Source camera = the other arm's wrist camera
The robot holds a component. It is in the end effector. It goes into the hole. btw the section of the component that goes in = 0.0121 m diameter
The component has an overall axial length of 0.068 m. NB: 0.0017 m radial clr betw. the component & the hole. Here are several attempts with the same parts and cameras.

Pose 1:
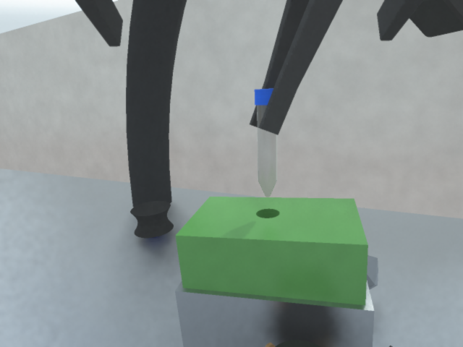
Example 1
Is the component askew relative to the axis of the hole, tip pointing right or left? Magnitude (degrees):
2 degrees left
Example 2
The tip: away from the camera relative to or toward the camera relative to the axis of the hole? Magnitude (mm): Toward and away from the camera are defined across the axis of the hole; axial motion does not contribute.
1.9 mm away
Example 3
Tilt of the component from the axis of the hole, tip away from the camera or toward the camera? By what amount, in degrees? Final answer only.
1 degree toward

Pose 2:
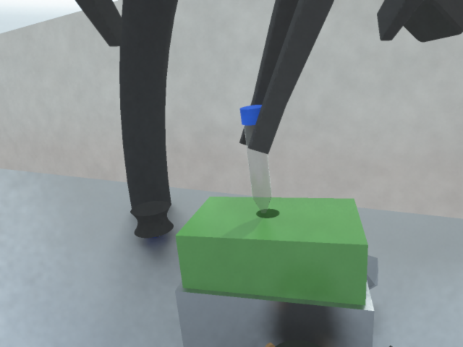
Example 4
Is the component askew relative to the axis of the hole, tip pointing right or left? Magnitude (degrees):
3 degrees right
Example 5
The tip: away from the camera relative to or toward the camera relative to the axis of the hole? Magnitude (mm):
3.4 mm toward
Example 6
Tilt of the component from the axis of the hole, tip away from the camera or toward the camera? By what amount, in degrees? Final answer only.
4 degrees away

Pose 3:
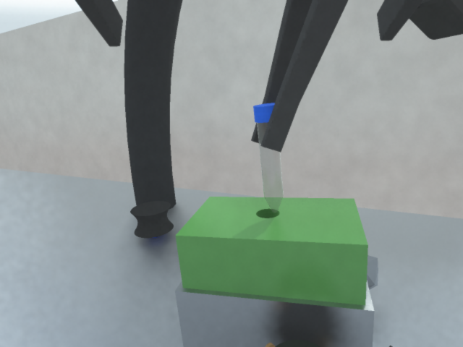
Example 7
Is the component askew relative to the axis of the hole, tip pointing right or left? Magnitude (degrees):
2 degrees right
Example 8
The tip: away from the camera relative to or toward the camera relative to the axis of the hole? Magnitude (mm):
4.1 mm toward
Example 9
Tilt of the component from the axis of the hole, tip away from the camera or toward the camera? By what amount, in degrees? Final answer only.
2 degrees away

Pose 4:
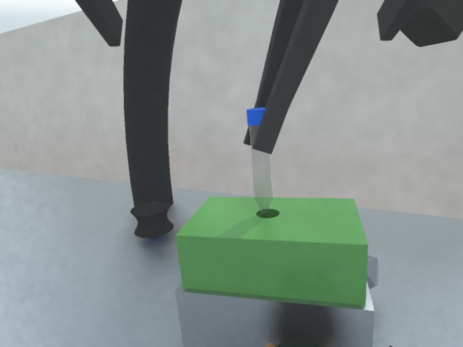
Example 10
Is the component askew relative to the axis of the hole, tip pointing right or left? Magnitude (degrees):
0 degrees
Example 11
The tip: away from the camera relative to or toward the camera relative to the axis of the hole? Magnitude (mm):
0.5 mm away
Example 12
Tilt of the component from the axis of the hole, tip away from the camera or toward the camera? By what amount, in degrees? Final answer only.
0 degrees

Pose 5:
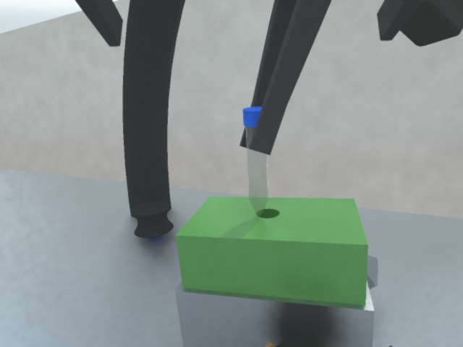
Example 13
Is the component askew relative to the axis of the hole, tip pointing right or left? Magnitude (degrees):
1 degree left
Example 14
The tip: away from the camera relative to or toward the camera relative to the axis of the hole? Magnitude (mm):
4.8 mm toward
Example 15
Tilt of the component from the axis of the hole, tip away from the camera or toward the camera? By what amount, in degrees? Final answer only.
5 degrees away

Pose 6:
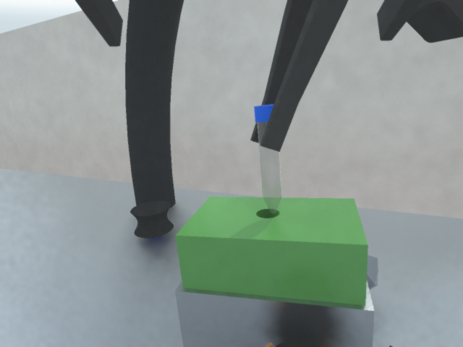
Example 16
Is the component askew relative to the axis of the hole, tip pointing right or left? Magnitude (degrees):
1 degree right
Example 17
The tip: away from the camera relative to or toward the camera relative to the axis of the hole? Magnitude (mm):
4.0 mm toward
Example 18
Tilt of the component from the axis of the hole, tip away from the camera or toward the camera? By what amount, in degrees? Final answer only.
2 degrees toward
